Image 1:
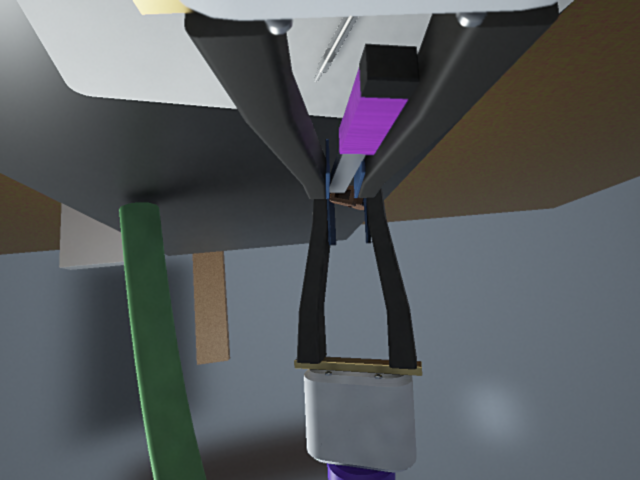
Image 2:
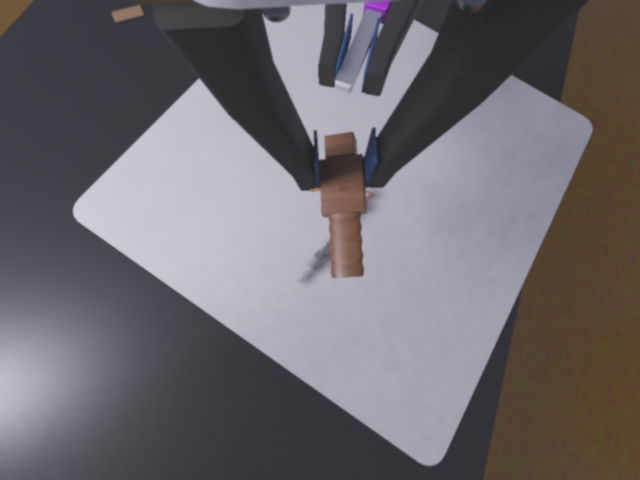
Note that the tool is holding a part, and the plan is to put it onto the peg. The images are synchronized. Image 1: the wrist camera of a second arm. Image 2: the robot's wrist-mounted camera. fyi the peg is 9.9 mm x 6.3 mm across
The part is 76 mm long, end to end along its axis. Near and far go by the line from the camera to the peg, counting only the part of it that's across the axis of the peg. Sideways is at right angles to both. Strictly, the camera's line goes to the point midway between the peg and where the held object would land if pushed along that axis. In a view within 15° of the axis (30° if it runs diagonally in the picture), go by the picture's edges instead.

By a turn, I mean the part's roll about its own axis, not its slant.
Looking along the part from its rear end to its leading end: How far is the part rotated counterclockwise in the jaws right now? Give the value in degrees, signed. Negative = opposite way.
+14

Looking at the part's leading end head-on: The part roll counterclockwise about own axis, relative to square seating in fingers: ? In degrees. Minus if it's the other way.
-14
